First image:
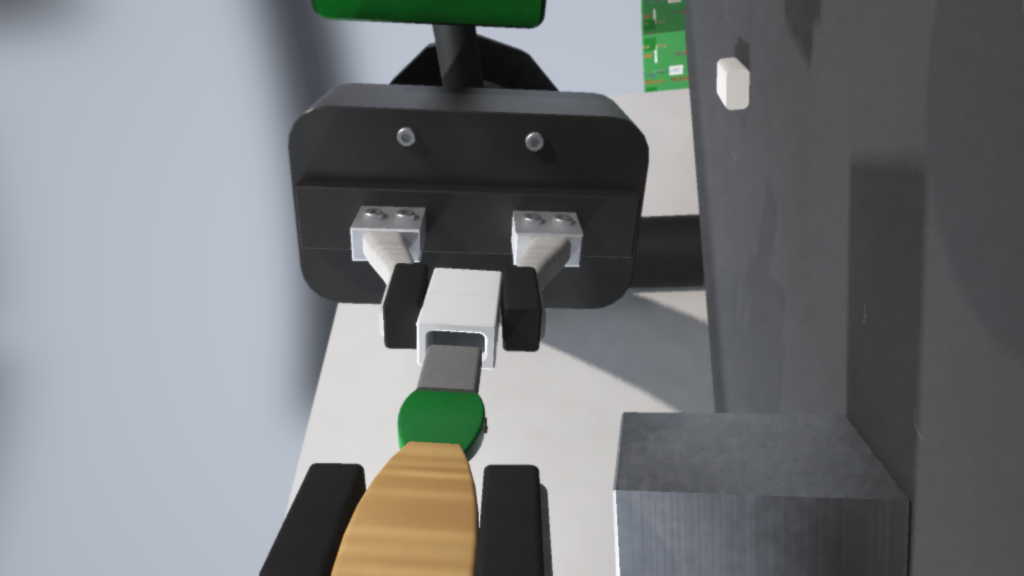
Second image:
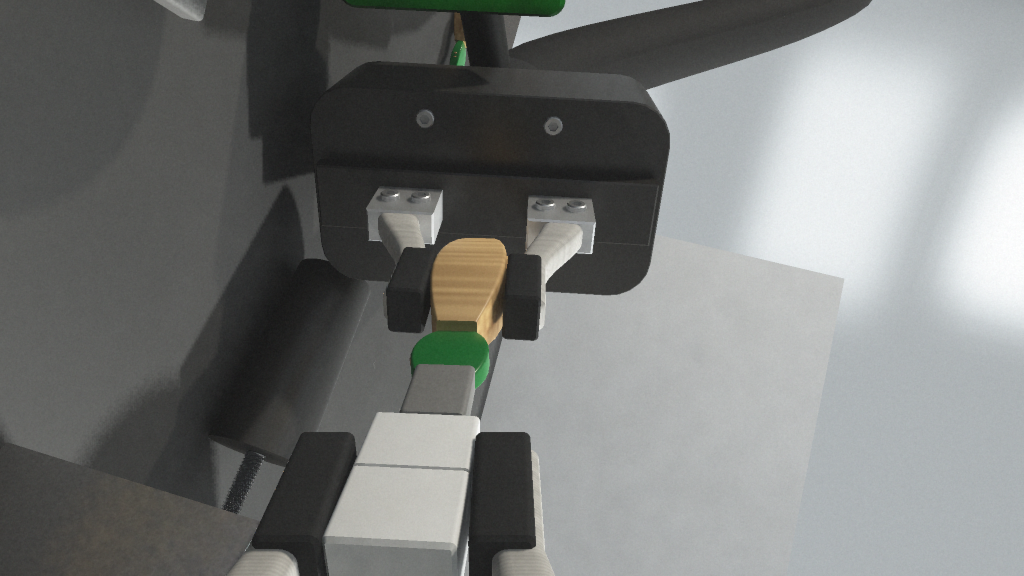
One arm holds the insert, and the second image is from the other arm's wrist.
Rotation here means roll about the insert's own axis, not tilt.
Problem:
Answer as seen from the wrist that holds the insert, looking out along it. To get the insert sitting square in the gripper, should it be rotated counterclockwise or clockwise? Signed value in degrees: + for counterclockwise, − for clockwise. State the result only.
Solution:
3
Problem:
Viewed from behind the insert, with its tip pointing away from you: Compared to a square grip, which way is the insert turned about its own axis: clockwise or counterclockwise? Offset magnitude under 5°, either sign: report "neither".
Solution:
neither
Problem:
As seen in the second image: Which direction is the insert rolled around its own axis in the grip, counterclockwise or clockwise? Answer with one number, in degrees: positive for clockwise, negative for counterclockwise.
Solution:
-3
